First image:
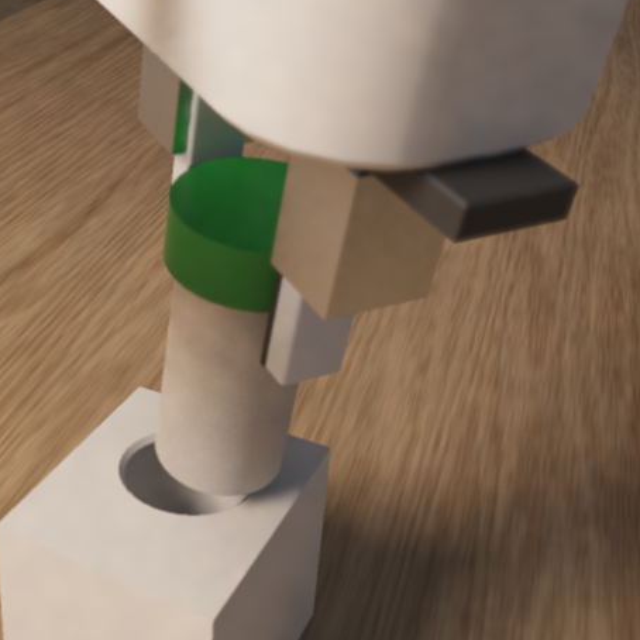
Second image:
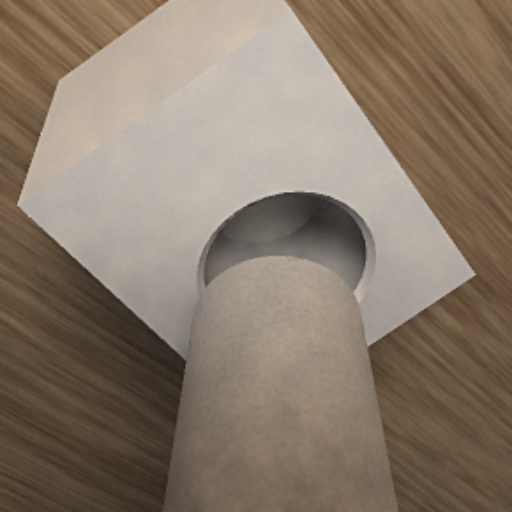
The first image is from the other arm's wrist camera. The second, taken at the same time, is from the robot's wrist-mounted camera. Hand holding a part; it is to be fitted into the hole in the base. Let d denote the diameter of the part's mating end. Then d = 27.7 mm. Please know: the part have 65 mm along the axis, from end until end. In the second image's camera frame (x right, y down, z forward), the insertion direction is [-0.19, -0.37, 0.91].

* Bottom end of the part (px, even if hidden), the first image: [217, 451]
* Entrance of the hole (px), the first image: [187, 470]
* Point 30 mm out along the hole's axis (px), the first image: [191, 355]
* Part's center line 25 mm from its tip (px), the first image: [232, 366]
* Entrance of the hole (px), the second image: [288, 271]
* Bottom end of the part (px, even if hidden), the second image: [277, 322]
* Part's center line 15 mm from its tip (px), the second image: [278, 394]
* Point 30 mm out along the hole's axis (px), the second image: [334, 417]
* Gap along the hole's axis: 5.3 mm
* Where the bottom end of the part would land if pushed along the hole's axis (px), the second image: [271, 300]
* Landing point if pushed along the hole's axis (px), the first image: [216, 470]

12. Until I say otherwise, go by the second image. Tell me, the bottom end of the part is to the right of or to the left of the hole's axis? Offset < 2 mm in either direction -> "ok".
Left

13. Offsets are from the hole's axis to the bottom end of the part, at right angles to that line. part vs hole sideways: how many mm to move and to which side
4.1 mm, right

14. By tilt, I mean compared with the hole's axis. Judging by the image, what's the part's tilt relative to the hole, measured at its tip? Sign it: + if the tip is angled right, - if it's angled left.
9°

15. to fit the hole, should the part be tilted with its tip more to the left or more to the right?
left

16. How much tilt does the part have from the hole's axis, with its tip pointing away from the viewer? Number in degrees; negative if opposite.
3

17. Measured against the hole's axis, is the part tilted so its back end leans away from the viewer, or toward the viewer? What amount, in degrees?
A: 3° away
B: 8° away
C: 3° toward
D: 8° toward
C

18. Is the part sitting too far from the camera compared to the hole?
Yes

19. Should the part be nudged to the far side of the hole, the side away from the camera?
No
